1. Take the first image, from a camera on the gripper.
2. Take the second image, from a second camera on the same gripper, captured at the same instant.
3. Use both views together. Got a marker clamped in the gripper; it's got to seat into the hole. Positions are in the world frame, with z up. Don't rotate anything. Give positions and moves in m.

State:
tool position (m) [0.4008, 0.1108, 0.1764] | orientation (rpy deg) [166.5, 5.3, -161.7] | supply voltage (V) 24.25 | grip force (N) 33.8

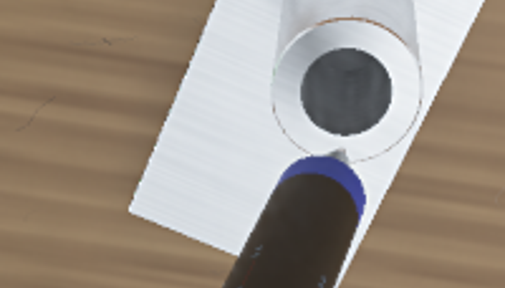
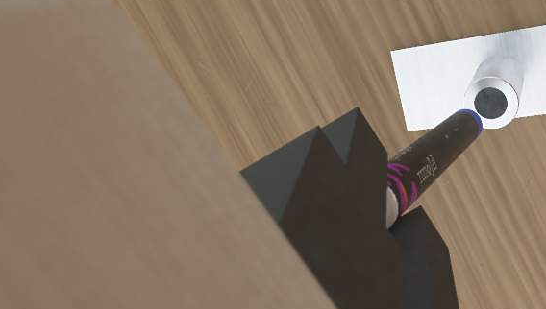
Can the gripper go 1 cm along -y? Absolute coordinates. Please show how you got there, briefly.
Now at [0.4008, 0.1108, 0.1764]
Move by [0.0000, -0.0100, 0.0000]
x: 0.4008 + 0.0000 = 0.4008
y: 0.1108 - 0.0100 = 0.1008
z: 0.1764 + 0.0000 = 0.1764
=> [0.4008, 0.1008, 0.1764]
